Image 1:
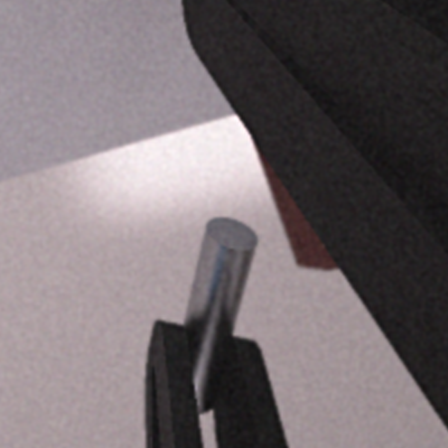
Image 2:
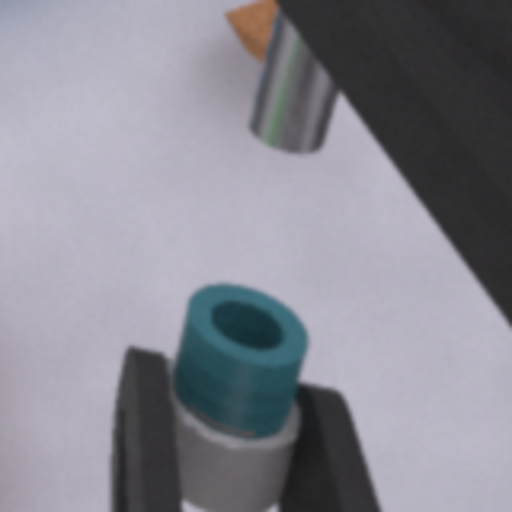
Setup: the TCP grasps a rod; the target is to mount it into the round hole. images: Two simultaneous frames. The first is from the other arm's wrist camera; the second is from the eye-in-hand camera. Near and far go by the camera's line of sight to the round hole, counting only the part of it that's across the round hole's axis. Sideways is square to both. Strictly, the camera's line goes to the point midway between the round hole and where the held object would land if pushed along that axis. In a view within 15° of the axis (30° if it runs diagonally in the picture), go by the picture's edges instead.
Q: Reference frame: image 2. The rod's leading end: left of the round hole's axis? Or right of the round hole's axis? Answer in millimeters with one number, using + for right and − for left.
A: -0.9
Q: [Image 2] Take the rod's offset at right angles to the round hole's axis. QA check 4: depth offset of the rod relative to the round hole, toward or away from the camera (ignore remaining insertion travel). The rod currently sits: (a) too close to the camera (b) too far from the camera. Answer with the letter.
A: a
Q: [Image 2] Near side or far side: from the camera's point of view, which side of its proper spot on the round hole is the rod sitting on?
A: Near side
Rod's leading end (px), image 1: [231, 233]
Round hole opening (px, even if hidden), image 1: [258, 78]
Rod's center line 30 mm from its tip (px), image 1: [199, 363]
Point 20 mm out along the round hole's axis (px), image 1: [228, 178]
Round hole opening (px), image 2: [247, 322]
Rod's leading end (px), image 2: [285, 131]
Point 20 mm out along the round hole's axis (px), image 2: [280, 190]
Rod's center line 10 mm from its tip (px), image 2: [306, 58]
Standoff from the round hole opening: 29.6 mm
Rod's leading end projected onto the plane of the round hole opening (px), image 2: [235, 334]
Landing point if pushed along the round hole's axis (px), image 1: [277, 88]
